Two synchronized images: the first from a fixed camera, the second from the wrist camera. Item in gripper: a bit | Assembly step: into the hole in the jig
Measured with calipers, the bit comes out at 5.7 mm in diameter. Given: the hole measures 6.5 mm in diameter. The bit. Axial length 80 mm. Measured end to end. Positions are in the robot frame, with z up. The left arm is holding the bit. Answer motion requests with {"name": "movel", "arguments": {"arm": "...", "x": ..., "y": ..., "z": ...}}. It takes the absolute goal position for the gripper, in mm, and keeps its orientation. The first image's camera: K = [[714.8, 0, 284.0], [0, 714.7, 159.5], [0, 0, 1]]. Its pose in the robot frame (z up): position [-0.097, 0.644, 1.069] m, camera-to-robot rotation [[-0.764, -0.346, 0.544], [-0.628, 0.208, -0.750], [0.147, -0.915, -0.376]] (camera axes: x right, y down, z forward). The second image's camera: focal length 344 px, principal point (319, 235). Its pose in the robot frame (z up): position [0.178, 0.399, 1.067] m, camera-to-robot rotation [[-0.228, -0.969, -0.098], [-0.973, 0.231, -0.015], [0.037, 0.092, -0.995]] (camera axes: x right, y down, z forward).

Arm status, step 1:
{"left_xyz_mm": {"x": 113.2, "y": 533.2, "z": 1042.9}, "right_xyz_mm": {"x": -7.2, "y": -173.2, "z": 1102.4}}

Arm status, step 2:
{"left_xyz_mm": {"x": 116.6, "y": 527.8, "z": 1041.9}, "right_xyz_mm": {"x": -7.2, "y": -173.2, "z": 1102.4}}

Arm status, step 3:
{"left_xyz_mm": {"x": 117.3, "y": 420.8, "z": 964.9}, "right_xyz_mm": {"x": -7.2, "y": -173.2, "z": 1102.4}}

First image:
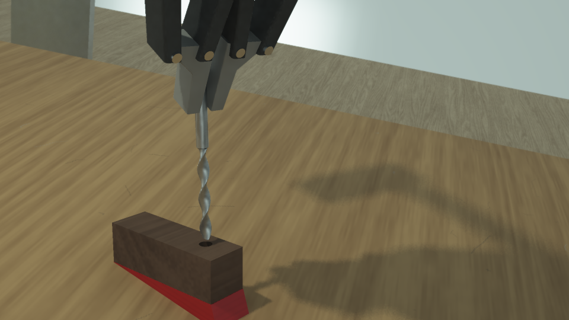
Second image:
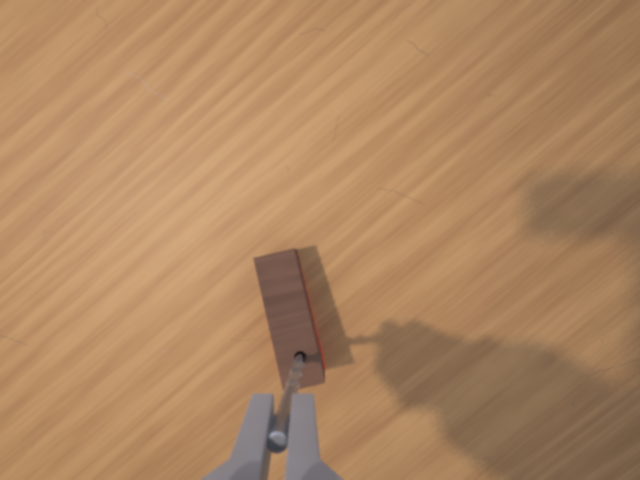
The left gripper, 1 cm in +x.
{"name": "movel", "arguments": {"arm": "left", "x": 127.3, "y": 420.8, "z": 964.9}}

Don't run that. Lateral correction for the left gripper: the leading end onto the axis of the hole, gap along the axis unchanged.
{"name": "movel", "arguments": {"arm": "left", "x": 117.6, "y": 420.7, "z": 964.9}}
